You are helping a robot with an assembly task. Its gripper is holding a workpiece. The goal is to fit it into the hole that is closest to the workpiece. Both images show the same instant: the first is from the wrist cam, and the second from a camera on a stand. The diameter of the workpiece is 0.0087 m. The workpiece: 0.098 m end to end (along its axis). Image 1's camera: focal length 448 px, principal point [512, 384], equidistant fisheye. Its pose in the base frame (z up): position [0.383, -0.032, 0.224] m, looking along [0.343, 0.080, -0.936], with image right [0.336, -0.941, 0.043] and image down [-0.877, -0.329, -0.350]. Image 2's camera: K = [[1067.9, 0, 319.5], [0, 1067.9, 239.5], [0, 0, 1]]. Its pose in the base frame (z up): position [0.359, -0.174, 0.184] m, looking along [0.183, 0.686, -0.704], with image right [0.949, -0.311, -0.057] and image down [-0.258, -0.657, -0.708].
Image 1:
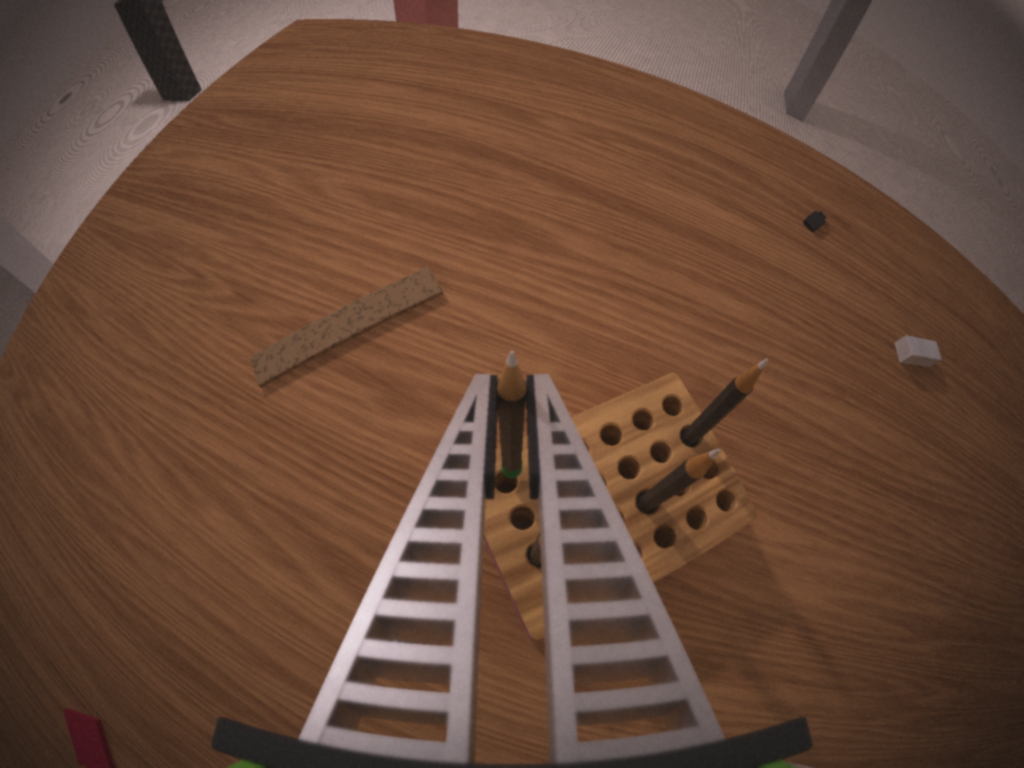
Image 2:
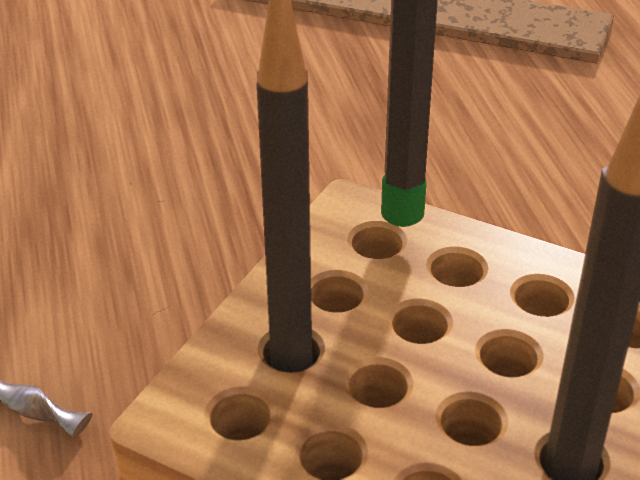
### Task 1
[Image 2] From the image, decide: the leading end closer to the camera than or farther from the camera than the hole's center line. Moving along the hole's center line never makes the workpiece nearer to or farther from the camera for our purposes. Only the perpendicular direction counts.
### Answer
farther
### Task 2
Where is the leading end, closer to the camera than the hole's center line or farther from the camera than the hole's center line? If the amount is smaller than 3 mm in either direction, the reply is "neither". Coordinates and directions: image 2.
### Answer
neither
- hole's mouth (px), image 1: [505, 481]
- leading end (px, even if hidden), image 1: [511, 468]
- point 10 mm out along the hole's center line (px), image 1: [505, 475]
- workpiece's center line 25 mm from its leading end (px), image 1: [511, 451]
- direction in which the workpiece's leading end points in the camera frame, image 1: [0.00, 0.44, 0.90]
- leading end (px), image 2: [402, 216]
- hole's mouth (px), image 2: [377, 239]
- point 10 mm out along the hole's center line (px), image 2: [378, 200]
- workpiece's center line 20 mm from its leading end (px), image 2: [406, 133]
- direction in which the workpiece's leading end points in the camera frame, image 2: [0.01, 0.77, 0.64]
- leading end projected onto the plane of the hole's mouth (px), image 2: [401, 237]
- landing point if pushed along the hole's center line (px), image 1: [511, 472]
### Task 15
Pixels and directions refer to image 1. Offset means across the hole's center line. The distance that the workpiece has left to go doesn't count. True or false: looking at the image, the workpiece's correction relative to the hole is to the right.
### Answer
False
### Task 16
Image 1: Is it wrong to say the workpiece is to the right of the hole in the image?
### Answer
No
